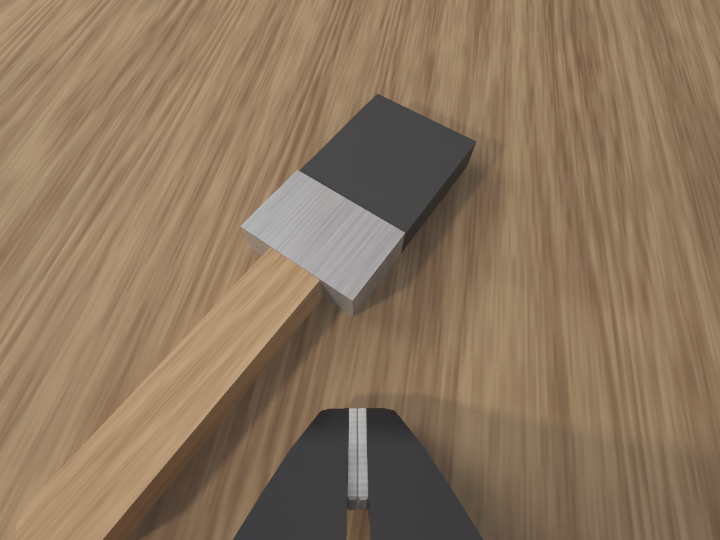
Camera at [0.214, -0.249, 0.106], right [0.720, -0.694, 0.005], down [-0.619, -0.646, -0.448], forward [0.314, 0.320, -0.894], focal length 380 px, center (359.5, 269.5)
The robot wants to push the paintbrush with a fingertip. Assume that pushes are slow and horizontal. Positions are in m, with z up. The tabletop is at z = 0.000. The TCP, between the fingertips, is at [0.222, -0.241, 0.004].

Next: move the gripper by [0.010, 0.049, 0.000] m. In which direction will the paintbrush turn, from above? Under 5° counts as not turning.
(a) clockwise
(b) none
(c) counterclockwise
a

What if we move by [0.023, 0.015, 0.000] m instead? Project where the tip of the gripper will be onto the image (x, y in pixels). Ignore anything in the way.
[380, 314]

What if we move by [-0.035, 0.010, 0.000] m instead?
[221, 491]

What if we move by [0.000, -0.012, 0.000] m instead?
[393, 452]
